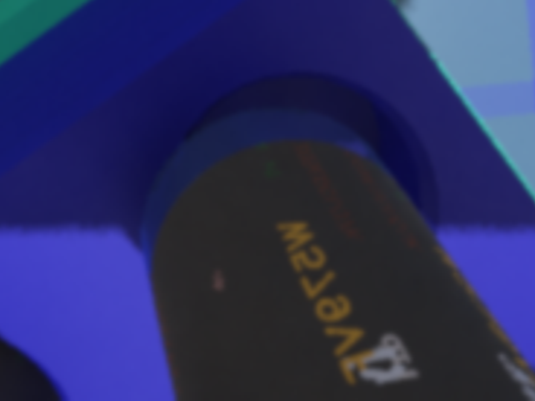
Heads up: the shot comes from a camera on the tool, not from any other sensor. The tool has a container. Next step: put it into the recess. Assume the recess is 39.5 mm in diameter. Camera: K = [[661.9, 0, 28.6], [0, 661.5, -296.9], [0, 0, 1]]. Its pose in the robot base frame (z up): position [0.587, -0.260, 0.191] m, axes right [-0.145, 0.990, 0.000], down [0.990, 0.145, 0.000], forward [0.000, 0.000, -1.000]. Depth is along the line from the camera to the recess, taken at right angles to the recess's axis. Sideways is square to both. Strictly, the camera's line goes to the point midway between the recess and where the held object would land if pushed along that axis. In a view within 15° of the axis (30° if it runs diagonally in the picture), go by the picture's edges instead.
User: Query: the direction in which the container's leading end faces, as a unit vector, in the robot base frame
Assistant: [-0.08, -0.05, -1.00]

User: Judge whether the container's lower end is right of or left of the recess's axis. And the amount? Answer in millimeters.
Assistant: Left, 5.6 mm

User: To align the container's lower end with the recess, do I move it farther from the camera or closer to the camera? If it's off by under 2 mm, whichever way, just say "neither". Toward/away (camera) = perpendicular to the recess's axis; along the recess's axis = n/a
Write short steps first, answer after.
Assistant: Leading end at [264, 218], recess at [301, 209]
Gap along the axis ≈ 3.8 mm
Pushed straight in, it lands at [256, 198]
Its miss has a component of 29.7 px closer to the camera
Scale that way ≈ 6.41 px/mm
Offset = 29.7 / 6.41 = 4.6 mm
Final answer: Farther

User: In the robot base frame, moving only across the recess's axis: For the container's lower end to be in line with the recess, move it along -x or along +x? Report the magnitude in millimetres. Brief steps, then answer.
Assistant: Move right ≈ 5.6 mm, along [-0.57, 0.82, 0.00]
Move farther from the camera ≈ 4.6 mm, along [0.82, 0.57, 0.00]
x: 5.6 × -0.57 + 4.6 × 0.82 = 0.6 mm
Final answer: +x, 0.6 mm

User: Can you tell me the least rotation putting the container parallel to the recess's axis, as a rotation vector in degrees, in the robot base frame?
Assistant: [3, -4, 0]

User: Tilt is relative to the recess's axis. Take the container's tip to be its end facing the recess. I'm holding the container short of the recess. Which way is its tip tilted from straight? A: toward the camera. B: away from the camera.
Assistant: A

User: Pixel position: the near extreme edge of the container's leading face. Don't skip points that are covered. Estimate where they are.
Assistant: [217, 123]

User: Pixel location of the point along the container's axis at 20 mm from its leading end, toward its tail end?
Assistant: [329, 360]

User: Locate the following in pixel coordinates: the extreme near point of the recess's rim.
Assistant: [245, 96]

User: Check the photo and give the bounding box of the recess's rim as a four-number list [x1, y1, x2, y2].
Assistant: [175, 83, 427, 335]

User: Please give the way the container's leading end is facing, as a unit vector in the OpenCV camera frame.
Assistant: [-0.03, -0.08, 1.00]

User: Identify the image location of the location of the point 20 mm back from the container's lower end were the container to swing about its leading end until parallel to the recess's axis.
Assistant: [324, 347]

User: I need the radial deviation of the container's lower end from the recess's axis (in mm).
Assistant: 7.3 mm
